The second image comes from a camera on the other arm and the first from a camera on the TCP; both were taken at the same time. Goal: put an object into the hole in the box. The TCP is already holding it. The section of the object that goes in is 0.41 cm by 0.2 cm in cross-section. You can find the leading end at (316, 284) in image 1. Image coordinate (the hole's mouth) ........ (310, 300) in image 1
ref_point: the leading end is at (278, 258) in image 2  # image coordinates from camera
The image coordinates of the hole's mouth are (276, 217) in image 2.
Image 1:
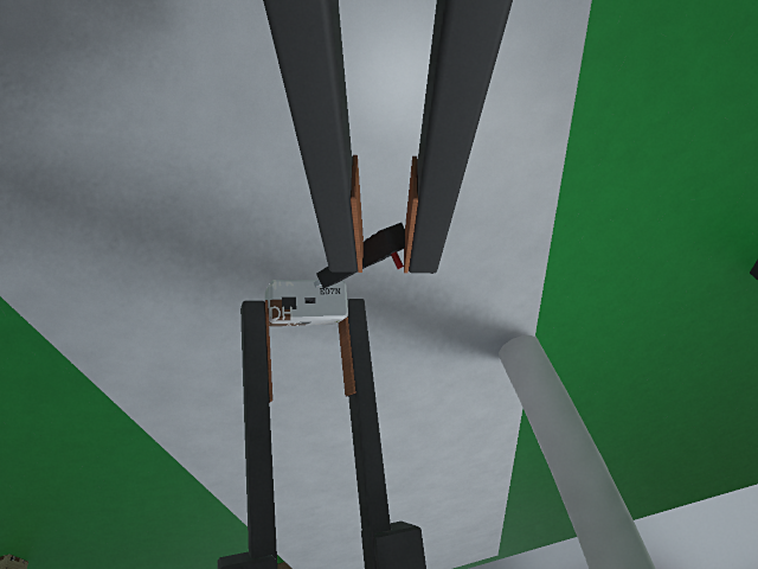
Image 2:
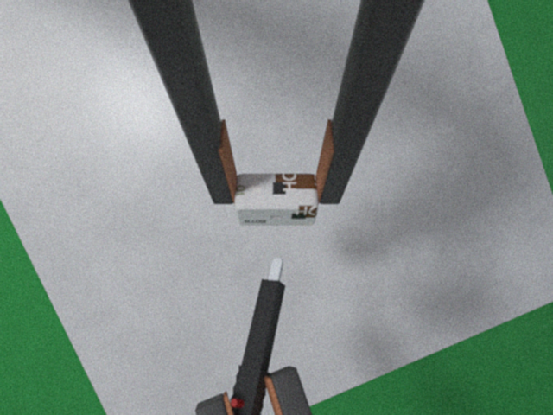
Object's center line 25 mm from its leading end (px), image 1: (347, 266)
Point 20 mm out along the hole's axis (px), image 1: (321, 289)
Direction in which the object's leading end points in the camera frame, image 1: [-0.53, 0.25, 0.81]
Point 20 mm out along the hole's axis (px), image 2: (276, 264)
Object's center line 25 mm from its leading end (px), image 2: (264, 323)
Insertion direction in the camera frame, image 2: [0.00, -0.88, 0.47]
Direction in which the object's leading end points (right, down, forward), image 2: [0.21, -0.87, 0.45]
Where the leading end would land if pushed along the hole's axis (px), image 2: (278, 220)
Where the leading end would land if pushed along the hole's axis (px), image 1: (307, 293)

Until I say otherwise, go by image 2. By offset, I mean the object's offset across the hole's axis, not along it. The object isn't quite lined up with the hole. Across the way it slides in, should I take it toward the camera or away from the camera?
toward

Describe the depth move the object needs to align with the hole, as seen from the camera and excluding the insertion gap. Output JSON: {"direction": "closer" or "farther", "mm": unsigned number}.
{"direction": "closer", "mm": 2.9}

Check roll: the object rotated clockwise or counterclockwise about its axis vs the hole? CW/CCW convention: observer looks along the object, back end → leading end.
Counterclockwise

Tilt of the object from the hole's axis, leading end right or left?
Right

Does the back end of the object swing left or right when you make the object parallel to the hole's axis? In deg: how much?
12° right

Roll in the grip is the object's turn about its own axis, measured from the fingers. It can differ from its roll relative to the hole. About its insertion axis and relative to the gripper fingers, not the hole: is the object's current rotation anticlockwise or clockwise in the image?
anticlockwise

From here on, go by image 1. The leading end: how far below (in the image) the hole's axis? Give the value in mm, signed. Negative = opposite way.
-2.8

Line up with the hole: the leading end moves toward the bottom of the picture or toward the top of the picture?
Down

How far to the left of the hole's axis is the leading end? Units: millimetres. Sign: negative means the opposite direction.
+1.1

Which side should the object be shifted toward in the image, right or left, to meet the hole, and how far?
Right, 1.1 mm
